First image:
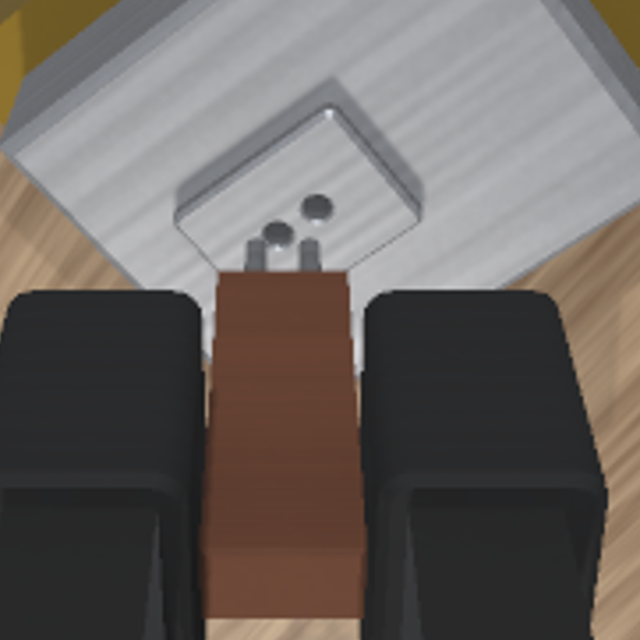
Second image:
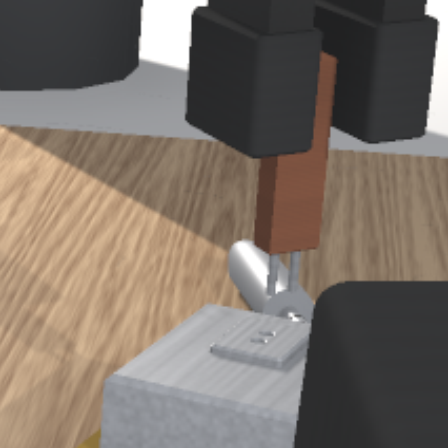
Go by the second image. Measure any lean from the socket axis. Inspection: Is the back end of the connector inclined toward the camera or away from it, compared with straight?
The back end is inclined 3° toward the camera.

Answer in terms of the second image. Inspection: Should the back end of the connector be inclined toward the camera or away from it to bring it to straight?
The back end should be inclined 3° away from the camera.

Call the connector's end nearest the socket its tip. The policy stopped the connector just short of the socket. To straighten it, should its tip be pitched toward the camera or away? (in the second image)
Its tip should be pitched toward the camera.

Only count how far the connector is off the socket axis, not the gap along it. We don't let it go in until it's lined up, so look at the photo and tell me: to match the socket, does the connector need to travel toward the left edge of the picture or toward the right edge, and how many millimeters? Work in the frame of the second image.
Toward the left edge, 2.0 mm

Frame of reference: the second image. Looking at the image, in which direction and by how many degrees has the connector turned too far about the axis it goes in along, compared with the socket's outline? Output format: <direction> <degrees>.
clockwise 39

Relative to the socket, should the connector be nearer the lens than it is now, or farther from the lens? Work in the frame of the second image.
Farther

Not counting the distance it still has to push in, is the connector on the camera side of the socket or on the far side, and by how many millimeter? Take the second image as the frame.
On the camera side, 1.6 mm.

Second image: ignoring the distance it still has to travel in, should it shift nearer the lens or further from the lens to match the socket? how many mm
further from the lens, 1.6 mm
